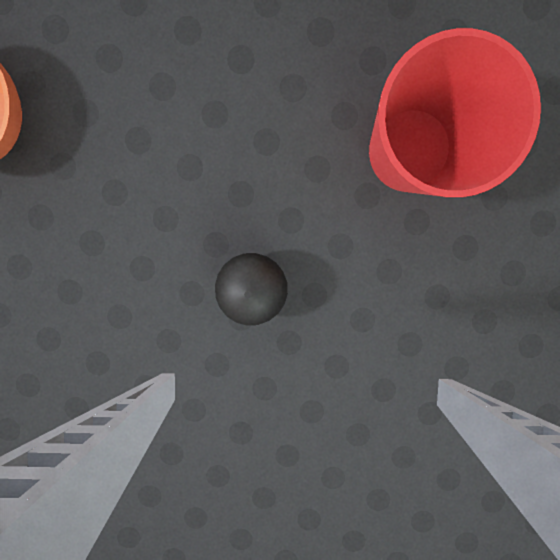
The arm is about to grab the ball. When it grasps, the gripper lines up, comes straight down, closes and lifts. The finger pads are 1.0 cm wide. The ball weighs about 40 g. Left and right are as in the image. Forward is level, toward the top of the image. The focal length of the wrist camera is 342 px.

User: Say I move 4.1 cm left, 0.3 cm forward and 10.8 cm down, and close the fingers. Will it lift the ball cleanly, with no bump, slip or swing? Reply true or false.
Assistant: false
